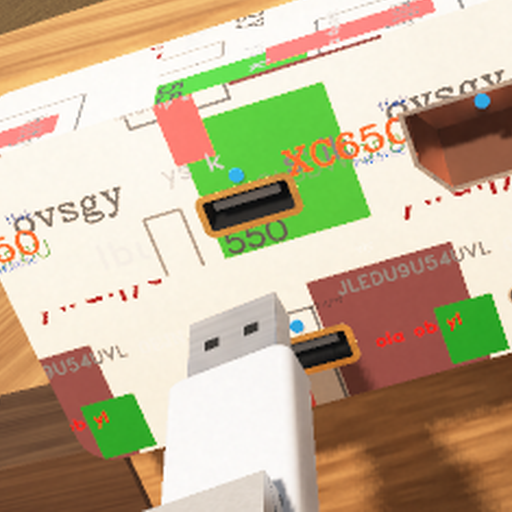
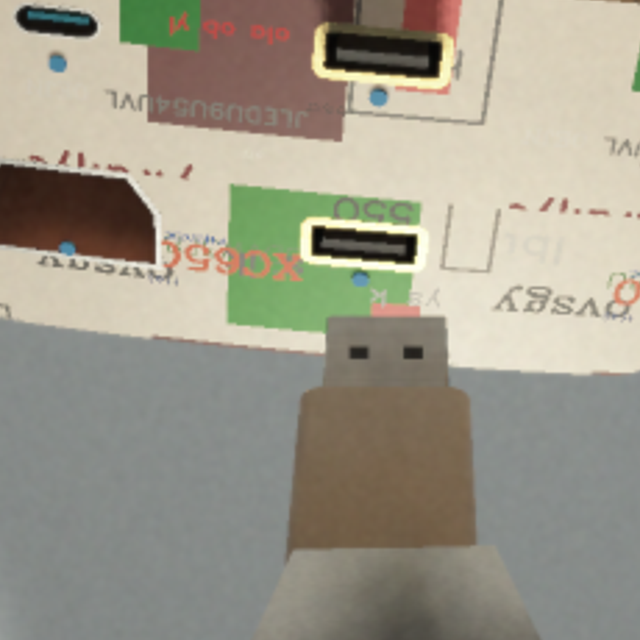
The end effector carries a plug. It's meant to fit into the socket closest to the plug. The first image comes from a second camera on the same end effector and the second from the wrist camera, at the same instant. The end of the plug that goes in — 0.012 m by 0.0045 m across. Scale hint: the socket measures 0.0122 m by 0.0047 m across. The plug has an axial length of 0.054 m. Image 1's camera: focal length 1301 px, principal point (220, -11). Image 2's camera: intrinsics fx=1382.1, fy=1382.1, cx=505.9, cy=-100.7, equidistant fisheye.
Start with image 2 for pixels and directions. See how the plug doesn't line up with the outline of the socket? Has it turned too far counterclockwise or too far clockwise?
counterclockwise
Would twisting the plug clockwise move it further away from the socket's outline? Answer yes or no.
No
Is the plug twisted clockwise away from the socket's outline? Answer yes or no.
No
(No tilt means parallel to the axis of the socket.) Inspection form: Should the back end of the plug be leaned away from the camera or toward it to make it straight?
The back end should be leaned 3° away from the camera.
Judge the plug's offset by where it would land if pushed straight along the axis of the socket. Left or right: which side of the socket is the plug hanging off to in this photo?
right
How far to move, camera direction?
4.6 mm away from the camera.
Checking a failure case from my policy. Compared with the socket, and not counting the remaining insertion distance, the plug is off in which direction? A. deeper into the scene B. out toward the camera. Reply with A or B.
B
